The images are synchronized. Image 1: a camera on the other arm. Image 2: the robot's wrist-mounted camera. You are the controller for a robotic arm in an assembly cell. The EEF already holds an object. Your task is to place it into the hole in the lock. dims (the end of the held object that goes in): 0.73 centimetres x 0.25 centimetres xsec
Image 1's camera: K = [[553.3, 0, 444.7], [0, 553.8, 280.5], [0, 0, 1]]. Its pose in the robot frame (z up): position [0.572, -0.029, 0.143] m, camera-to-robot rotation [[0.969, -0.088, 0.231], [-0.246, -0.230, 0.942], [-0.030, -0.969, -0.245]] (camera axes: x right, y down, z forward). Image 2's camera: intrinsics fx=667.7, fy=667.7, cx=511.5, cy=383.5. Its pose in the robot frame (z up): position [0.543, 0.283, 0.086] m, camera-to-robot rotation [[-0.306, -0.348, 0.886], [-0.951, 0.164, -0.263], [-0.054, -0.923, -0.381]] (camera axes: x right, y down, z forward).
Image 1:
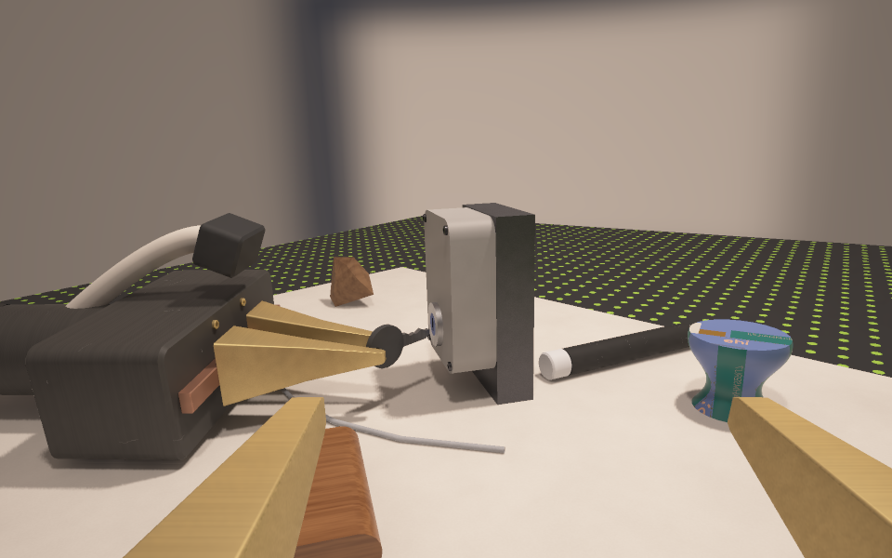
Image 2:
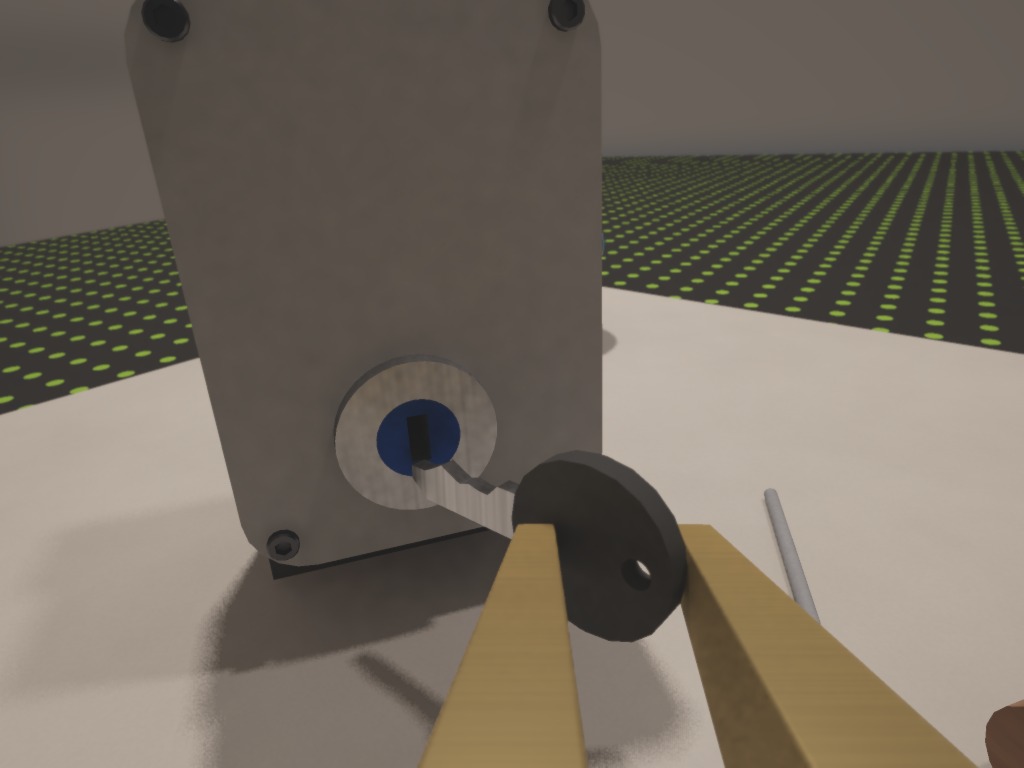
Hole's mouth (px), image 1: [432, 324]
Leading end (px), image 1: [428, 330]
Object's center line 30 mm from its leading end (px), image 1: [388, 344]
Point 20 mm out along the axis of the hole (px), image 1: [398, 328]
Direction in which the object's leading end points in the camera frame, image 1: [0.70, -0.20, 0.69]
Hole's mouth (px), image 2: [419, 438]
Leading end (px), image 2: [418, 468]
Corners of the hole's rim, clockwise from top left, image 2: [406, 417], [426, 413], [431, 458], [411, 462]
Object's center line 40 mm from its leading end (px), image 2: [645, 568]
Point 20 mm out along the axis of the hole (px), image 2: [447, 502]
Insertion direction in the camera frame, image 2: [-0.31, -0.35, 0.89]
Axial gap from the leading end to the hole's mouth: 0.0027 m
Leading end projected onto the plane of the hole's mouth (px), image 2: [415, 460]
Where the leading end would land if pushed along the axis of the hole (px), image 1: [432, 330]
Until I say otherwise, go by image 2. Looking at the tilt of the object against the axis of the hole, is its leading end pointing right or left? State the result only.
Left
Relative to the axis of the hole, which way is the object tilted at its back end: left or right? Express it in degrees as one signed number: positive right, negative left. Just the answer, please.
30
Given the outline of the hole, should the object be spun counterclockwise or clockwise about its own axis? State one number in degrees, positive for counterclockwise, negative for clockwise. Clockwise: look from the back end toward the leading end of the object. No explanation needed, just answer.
3
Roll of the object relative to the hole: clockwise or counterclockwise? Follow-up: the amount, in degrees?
Clockwise, 3°
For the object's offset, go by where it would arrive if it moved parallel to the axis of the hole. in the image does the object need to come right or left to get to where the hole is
right
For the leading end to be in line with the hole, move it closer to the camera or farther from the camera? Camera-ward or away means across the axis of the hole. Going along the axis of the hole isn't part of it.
Closer
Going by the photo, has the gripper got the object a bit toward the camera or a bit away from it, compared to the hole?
A bit away from the camera, 3.4 mm.
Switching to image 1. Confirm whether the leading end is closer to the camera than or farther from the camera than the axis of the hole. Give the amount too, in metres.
Farther, 0.0022 m
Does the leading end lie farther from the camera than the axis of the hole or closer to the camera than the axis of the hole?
Farther
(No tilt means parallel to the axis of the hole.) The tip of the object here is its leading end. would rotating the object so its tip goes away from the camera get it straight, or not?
no
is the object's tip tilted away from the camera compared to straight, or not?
yes
